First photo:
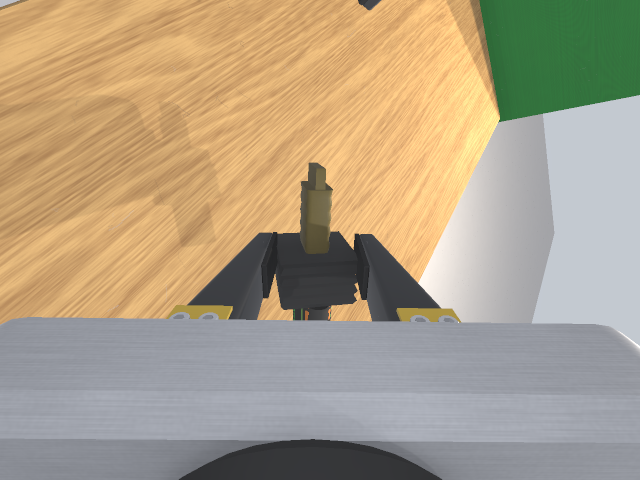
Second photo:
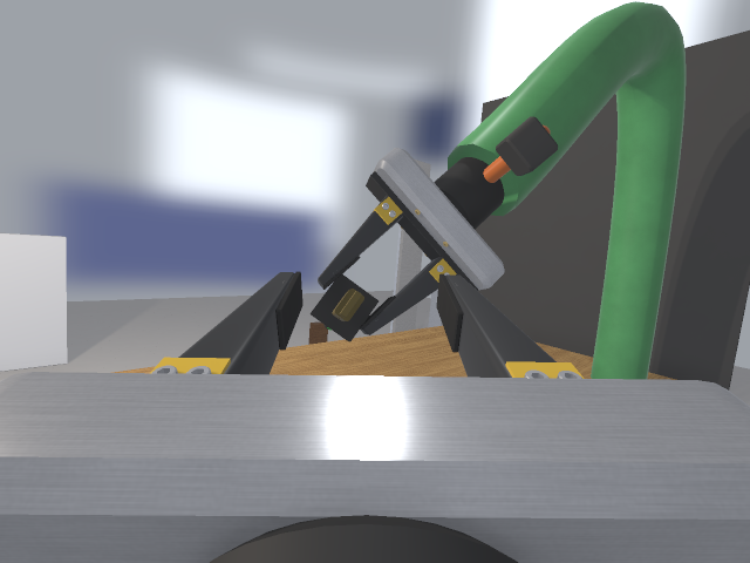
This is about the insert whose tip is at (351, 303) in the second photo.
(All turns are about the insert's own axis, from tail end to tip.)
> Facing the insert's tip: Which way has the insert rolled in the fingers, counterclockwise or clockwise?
counterclockwise
